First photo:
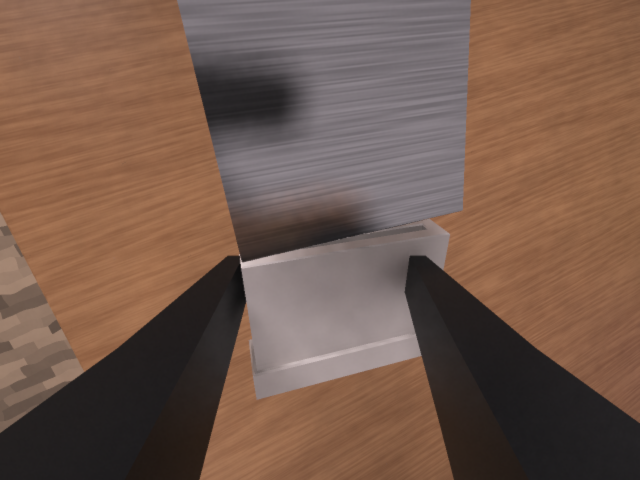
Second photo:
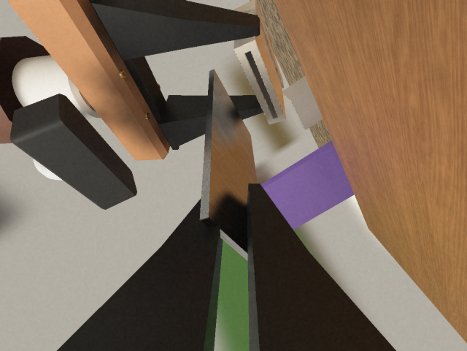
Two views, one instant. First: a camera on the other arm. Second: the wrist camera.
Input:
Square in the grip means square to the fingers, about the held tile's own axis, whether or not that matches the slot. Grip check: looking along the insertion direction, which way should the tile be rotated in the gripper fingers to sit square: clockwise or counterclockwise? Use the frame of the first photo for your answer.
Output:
Clockwise
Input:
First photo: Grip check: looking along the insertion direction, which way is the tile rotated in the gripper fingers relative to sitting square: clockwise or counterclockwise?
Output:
Counterclockwise
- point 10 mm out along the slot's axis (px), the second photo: x=264, y=99
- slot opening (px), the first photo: x=346, y=238
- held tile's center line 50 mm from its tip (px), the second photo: x=236, y=162
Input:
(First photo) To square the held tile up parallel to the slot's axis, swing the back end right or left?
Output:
right
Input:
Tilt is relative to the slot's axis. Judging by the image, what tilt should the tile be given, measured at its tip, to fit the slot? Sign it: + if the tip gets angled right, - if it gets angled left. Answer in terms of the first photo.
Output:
-7°
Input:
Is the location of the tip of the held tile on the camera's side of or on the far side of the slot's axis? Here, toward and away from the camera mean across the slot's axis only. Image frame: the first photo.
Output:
camera's side
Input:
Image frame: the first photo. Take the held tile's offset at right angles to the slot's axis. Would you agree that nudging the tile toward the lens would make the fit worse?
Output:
Yes
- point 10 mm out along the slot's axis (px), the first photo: x=347, y=208
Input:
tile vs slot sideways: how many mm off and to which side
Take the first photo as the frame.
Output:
3.0 mm, right
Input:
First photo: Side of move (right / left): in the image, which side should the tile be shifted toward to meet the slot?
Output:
Left
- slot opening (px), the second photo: x=263, y=89
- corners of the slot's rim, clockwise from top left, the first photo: x=256, y=249, x=422, y=224, x=428, y=228, x=257, y=255
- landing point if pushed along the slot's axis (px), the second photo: x=233, y=94
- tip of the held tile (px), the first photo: x=358, y=232
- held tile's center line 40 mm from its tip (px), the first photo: x=340, y=33
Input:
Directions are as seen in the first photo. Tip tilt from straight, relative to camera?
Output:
5° toward the camera.
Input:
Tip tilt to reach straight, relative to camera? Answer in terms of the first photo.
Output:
5° away from the camera.
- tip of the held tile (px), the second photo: x=232, y=106
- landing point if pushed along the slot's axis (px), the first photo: x=356, y=277
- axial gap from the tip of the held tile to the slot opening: 12.6 mm
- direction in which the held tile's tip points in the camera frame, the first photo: [0.12, 0.92, 0.38]
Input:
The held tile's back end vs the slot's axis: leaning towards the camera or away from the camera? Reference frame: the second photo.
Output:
towards
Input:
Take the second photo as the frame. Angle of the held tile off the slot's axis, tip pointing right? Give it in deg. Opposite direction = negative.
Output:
-5
